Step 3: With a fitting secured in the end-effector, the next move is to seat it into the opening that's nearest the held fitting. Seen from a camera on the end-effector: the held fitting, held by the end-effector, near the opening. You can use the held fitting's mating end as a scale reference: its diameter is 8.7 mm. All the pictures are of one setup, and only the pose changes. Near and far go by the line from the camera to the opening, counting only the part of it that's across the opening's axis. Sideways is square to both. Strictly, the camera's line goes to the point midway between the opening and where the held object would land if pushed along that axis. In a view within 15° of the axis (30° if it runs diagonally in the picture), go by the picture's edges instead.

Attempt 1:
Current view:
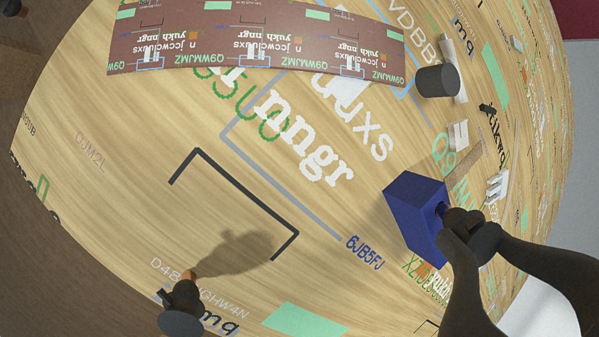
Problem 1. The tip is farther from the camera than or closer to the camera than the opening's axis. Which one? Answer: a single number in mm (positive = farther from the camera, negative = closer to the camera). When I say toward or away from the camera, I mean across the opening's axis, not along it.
0
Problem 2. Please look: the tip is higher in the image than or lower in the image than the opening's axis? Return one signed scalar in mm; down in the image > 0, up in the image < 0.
0

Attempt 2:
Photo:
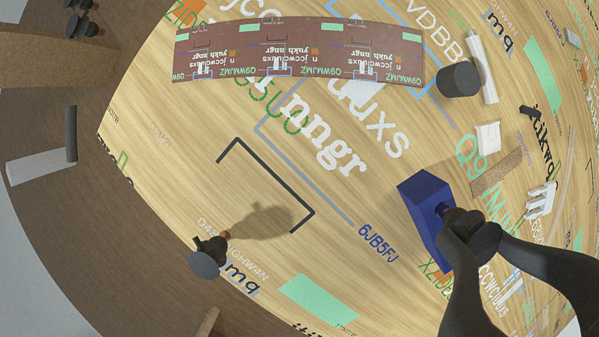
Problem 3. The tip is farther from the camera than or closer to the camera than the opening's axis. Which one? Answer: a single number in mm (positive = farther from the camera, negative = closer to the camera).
0
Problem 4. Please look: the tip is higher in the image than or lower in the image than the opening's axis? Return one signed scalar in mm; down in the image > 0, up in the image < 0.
0

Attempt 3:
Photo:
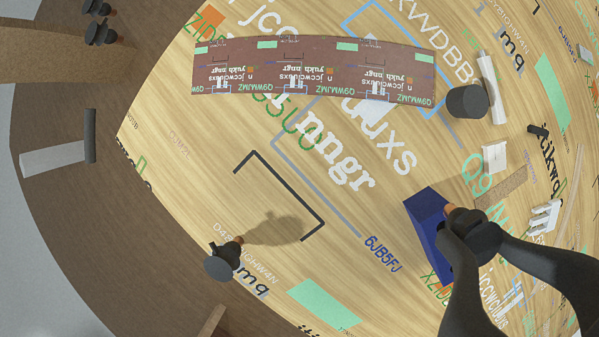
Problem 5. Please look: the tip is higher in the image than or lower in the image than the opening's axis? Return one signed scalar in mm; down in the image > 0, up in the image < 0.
-9

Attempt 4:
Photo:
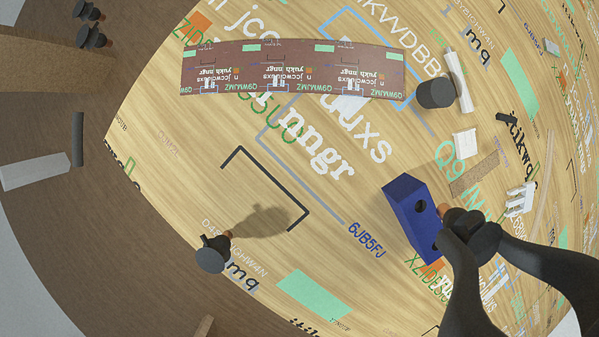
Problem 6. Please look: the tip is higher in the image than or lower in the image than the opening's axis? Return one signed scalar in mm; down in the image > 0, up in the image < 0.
-6

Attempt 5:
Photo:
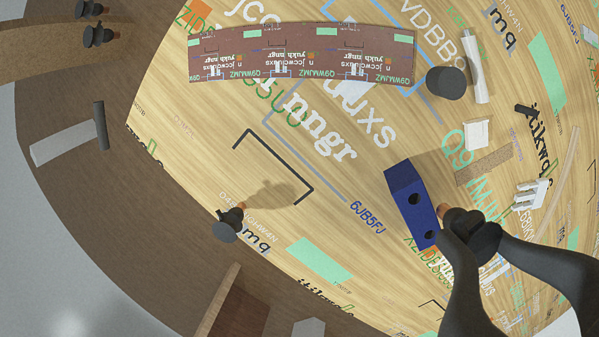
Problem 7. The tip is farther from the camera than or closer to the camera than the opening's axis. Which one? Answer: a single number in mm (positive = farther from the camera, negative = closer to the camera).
-2
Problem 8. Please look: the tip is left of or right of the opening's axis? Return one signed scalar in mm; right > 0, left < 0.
12

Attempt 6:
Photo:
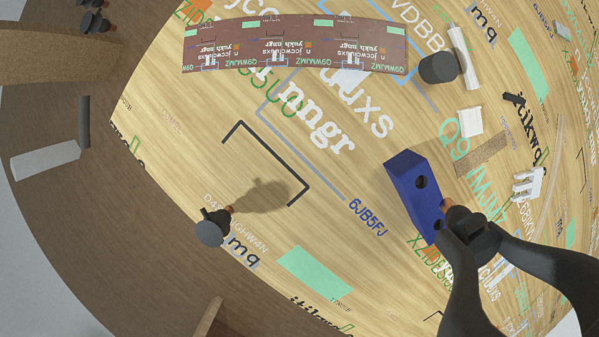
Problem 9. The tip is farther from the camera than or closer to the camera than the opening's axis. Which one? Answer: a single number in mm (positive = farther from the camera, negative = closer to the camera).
8
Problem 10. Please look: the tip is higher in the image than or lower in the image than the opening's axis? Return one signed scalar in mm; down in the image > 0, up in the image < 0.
1

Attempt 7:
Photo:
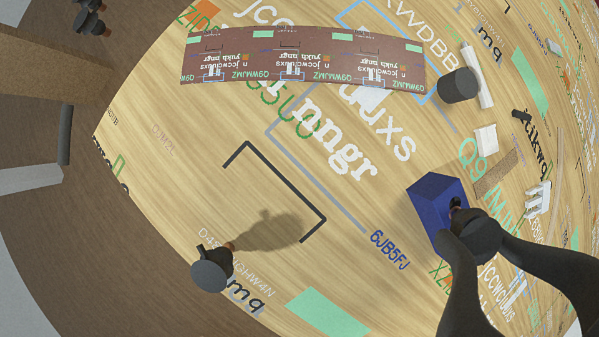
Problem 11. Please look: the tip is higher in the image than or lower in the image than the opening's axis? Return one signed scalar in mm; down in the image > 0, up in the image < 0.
5

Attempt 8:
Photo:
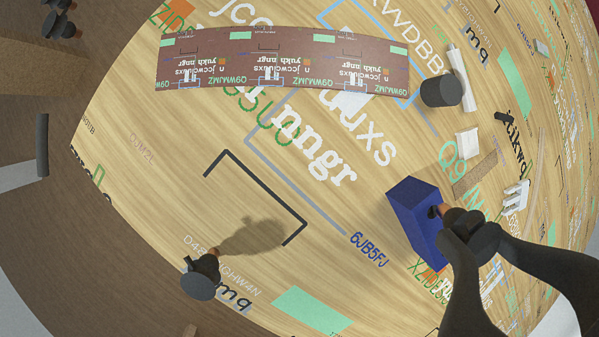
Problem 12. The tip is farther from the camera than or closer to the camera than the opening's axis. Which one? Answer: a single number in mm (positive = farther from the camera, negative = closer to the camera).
-3
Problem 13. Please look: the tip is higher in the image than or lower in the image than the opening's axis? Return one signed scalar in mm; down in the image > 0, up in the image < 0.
-4
